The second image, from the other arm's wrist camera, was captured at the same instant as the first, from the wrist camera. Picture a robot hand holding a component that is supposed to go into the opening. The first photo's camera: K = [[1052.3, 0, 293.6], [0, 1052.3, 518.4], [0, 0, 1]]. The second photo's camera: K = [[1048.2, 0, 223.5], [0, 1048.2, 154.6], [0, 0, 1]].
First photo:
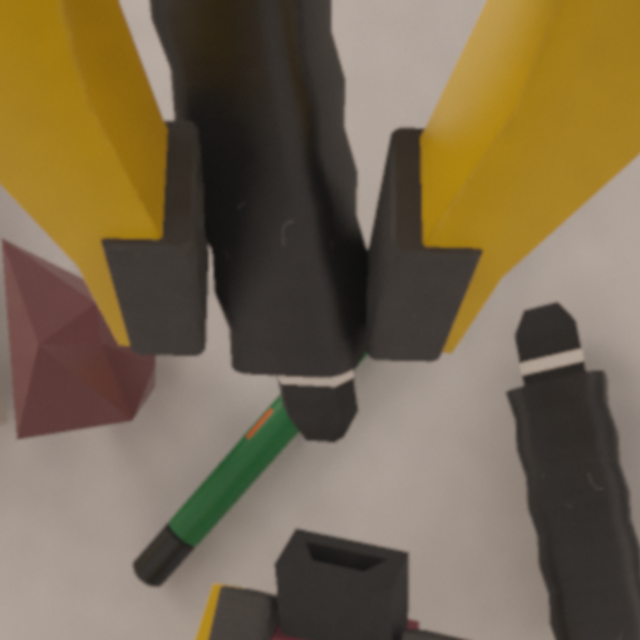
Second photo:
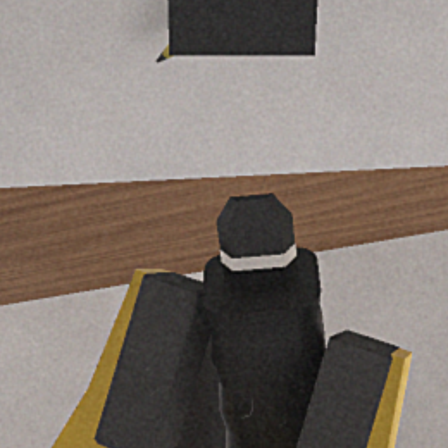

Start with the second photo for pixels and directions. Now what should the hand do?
Swing the component's tail end 7 degrees left, pivoting on its tip. Shift the component 1.6 mm left and 1.9 mm away from the camera. Then slide it straight in.
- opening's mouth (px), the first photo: (341, 558)
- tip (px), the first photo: (321, 438)
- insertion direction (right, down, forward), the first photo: [0.06, 0.77, 0.64]
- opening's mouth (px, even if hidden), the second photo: (241, 41)
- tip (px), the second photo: (251, 197)
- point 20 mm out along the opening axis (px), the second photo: (240, 165)
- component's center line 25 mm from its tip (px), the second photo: (266, 328)
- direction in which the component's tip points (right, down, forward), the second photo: [-0.11, -0.86, -0.50]
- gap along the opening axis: 24.3 mm
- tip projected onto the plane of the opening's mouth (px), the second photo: (253, 47)
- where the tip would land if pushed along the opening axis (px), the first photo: (328, 563)
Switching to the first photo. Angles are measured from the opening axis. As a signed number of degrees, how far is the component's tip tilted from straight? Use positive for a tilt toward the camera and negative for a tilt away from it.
+2°
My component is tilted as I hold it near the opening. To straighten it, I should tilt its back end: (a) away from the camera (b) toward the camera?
b
